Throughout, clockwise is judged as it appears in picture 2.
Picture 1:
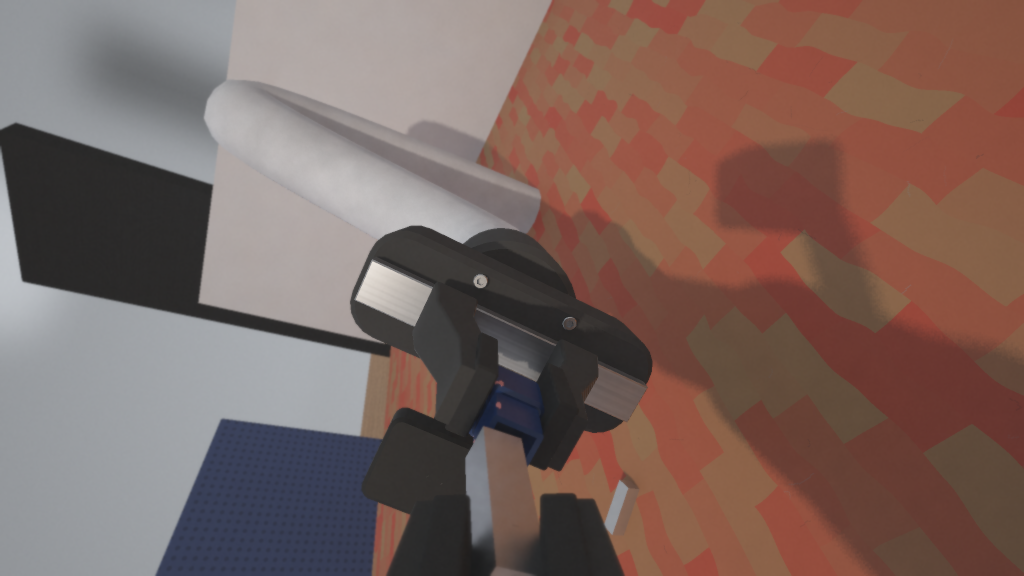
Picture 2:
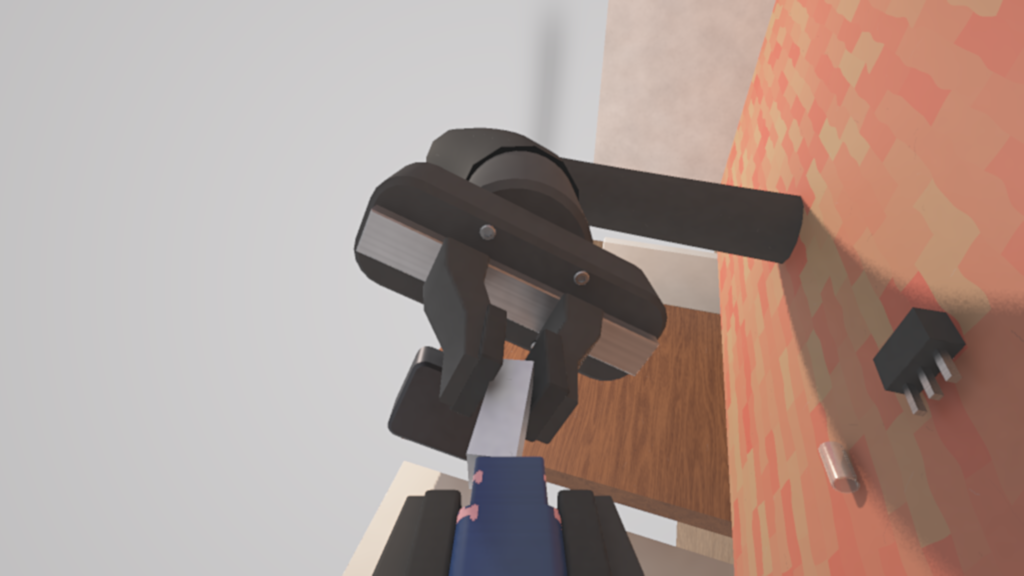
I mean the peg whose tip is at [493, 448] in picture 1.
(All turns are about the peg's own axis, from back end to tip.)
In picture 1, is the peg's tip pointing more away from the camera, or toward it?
Away
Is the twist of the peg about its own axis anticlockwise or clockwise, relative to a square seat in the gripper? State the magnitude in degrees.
Anticlockwise, 27.2°
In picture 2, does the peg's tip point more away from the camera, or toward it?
Toward
